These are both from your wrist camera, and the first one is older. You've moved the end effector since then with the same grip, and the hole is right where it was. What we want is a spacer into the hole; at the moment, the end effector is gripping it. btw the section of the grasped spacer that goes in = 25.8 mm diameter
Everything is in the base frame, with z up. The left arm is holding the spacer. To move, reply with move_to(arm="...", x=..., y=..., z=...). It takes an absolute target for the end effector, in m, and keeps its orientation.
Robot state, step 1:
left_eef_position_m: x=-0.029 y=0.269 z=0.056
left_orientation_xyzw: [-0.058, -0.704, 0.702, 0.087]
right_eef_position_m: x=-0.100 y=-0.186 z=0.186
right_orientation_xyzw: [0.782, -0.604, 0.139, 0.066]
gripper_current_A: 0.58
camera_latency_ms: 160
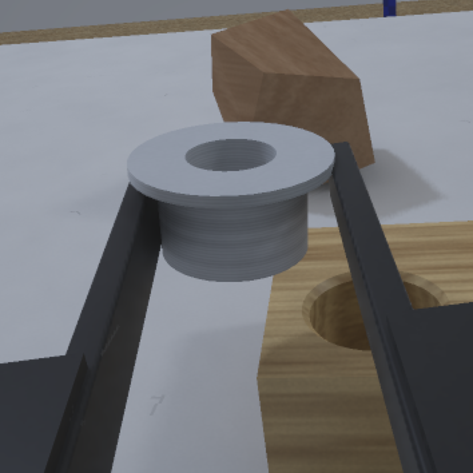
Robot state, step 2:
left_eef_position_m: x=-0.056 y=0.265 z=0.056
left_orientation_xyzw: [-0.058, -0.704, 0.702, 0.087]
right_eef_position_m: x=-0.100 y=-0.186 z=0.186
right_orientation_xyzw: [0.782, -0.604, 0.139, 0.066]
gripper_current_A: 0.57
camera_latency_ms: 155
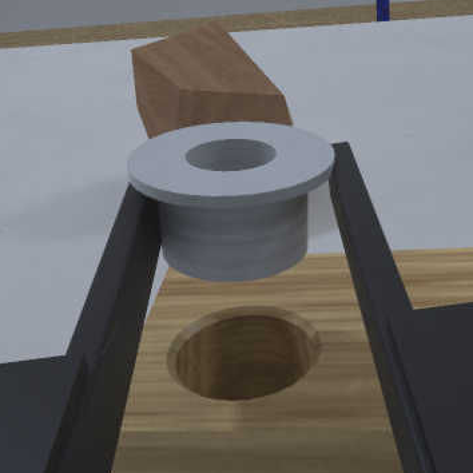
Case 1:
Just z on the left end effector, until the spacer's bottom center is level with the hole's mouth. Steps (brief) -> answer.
Now at x=-0.056 y=0.265 z=0.056
Move by x=0.000 y=0.000 z=-0.021
x: -0.056 + 0.000 = -0.056
y: 0.265 + 0.000 = 0.265
z: 0.056 - 0.021 = 0.035
So: move_to(arm="left", x=-0.056, y=0.265, z=0.035)
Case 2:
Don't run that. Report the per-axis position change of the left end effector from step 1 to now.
x=-0.027 y=-0.004 z=0.000
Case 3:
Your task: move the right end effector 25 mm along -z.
move_to(arm="right", x=-0.100, y=-0.186, z=0.161)
